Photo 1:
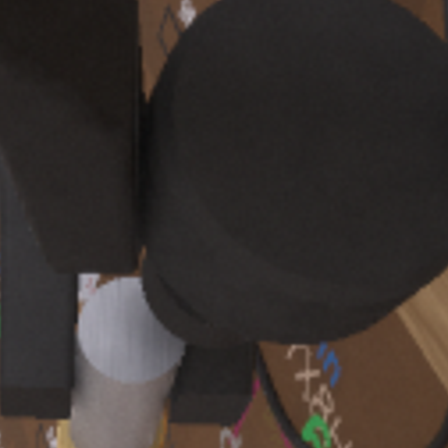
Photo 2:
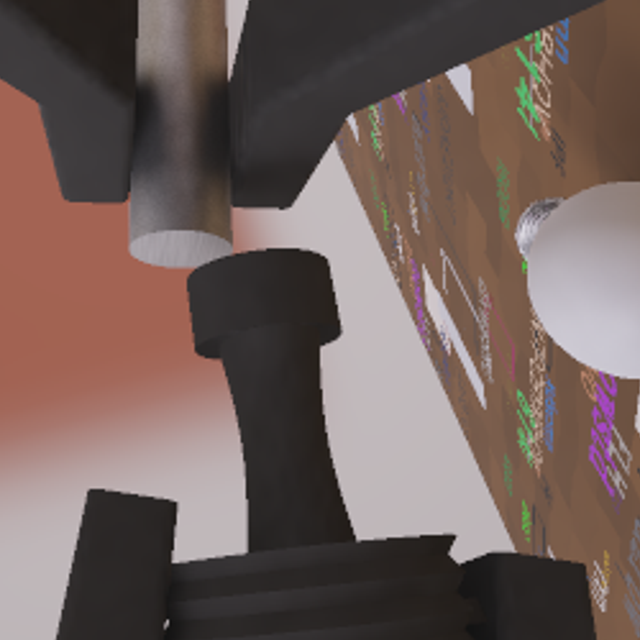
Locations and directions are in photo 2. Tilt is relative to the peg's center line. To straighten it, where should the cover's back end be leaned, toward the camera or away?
It should be leaned toward the camera.
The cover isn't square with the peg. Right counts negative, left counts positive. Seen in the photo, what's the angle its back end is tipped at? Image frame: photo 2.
-6.8°
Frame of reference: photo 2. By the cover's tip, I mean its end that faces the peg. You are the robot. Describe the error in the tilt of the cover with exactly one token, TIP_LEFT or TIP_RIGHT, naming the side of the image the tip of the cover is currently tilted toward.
TIP_LEFT
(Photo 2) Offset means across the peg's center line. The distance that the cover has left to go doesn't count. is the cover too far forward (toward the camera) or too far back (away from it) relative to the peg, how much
too far forward, 4 mm
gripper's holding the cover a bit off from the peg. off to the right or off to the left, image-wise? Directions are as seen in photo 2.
to the right
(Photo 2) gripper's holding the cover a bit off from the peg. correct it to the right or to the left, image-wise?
to the left
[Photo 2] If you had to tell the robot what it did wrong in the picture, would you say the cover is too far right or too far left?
I'd say it's too far right.
